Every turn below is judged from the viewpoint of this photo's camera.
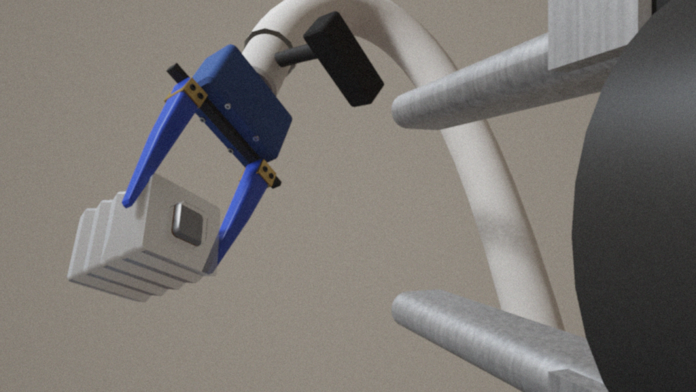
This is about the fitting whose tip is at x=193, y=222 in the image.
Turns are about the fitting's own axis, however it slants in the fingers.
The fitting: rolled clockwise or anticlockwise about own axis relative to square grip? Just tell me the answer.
Anticlockwise
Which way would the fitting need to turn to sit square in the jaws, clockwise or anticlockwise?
Clockwise
